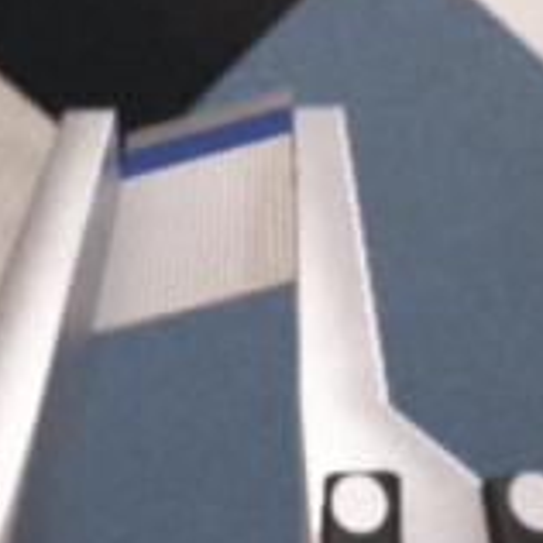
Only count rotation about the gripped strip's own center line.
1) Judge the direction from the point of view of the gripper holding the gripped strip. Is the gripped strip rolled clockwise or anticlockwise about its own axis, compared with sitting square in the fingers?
Anticlockwise
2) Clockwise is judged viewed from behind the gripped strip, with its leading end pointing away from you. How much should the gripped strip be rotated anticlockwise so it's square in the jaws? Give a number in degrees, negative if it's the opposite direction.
-17.9
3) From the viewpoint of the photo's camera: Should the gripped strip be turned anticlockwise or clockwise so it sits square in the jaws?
Clockwise
